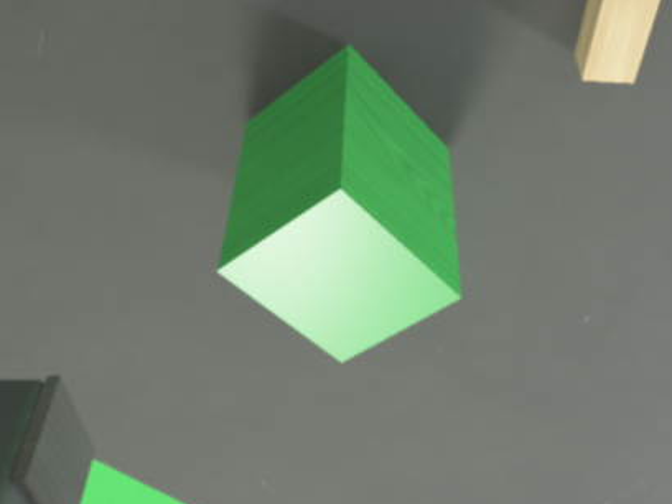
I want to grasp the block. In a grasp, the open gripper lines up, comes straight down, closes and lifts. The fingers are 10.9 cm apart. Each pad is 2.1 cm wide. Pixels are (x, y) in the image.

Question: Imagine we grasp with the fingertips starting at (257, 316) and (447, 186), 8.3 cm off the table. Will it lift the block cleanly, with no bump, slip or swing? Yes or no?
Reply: Yes
